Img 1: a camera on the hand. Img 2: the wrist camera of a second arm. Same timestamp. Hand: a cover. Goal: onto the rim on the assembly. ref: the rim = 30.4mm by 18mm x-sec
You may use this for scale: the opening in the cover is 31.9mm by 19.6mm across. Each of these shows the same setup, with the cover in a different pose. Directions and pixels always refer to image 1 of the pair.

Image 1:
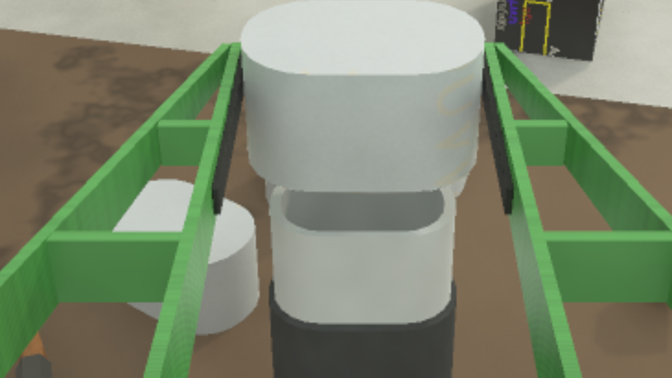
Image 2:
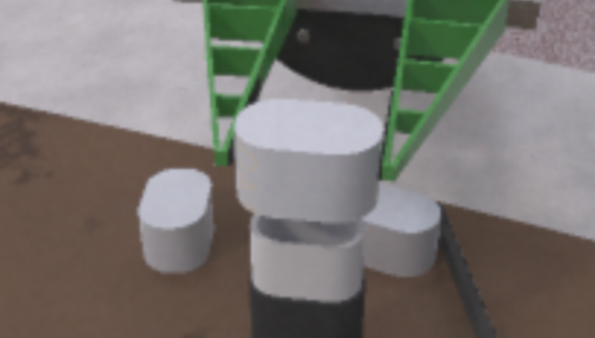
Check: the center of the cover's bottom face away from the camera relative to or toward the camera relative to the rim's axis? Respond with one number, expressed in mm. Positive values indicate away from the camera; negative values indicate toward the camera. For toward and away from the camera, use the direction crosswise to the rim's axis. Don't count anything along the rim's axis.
0
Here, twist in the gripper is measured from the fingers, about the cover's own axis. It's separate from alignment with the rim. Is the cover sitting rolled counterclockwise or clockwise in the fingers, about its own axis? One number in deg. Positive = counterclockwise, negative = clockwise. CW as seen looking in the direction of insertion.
0
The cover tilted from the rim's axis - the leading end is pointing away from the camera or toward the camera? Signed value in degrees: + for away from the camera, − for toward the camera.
0
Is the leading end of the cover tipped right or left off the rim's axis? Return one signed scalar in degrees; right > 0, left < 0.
0

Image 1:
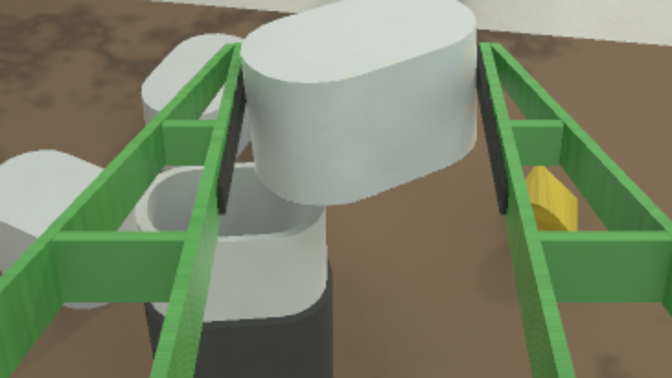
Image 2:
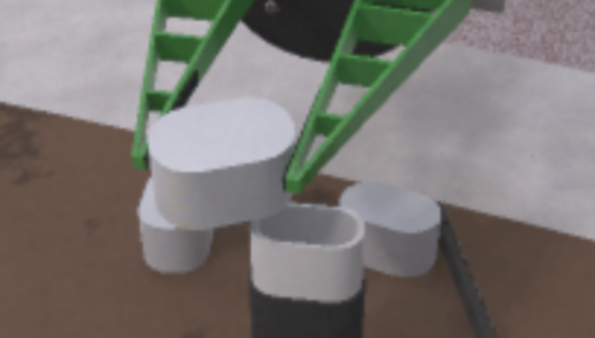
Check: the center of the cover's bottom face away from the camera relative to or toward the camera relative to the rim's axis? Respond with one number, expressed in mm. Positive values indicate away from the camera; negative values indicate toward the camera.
1
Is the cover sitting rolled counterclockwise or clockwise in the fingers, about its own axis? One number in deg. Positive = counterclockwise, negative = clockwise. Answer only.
31
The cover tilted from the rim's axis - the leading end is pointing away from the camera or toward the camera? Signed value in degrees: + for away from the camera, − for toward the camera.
-9
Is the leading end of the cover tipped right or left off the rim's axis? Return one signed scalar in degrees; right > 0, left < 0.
3

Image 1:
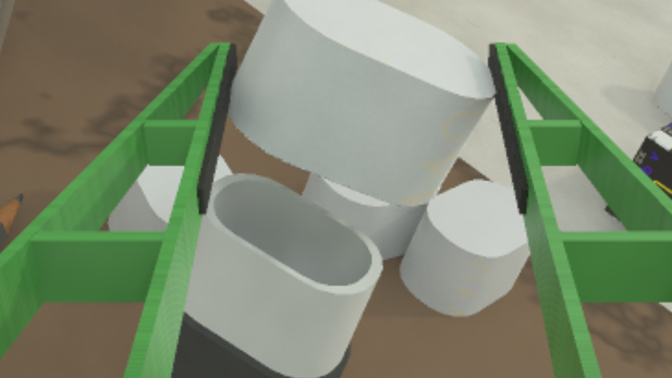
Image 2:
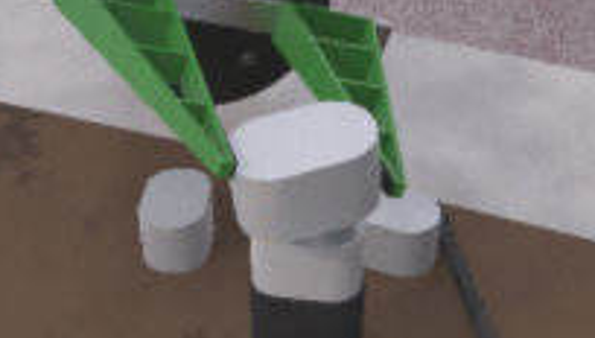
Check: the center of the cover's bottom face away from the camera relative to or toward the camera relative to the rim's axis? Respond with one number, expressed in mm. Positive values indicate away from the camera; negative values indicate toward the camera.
8
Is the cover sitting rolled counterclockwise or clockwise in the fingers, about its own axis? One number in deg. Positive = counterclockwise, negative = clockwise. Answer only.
2
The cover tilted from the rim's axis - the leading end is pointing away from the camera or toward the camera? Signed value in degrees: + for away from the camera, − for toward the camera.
-5
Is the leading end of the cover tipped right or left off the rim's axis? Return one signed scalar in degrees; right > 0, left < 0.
-6
